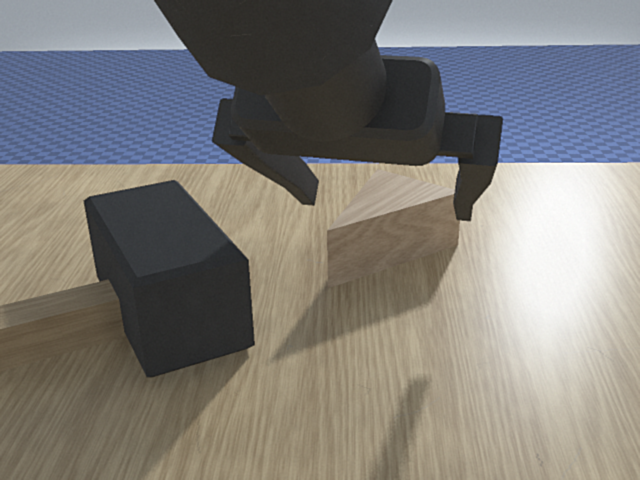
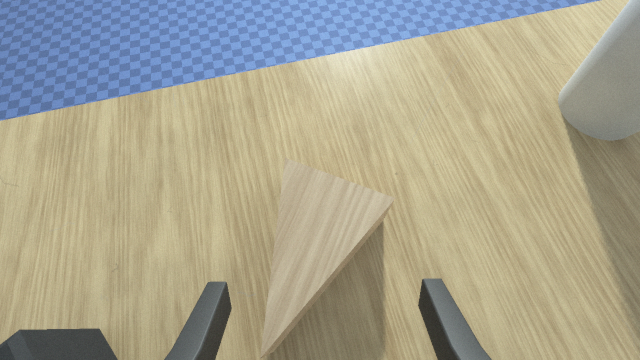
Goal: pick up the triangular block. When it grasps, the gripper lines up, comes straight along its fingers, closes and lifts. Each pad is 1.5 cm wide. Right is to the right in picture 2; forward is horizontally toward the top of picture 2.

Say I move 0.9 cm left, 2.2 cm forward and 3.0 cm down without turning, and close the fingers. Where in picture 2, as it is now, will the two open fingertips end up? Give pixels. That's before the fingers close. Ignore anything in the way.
[234, 256] and [382, 253]

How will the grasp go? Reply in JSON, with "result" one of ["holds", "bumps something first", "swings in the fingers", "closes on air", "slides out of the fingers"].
{"result": "holds"}
